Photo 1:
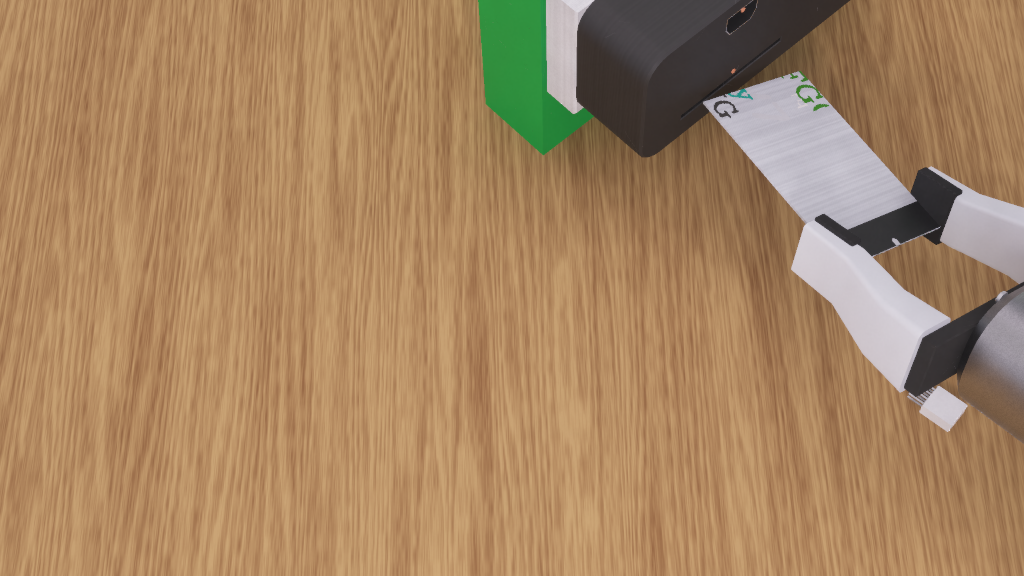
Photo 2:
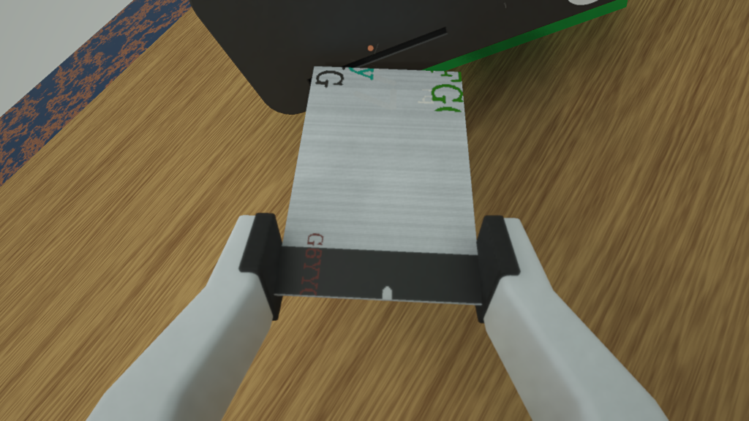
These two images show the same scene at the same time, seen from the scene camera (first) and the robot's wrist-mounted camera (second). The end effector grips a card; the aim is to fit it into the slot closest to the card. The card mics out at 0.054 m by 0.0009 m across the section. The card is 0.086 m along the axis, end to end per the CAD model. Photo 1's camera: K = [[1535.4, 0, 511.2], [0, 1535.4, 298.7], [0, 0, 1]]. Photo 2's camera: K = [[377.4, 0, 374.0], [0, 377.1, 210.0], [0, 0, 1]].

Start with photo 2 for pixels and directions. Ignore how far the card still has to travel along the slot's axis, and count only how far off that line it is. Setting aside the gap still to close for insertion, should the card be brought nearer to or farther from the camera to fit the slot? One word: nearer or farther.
nearer
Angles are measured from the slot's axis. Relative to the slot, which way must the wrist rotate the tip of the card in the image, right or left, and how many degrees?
Left, 8.1 degrees
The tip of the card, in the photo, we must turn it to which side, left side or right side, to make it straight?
left
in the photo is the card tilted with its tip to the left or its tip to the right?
right
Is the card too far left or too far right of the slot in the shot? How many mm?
Right, 4.0 mm
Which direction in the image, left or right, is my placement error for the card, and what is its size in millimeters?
Right, 4.0 mm
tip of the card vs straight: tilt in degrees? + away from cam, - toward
-4.6°
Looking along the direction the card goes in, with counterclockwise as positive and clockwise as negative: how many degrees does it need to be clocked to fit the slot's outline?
20.4°
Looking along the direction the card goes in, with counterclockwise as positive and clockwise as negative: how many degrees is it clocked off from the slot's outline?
-20.4°
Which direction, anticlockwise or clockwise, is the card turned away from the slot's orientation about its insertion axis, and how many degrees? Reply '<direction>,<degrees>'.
clockwise,20.4
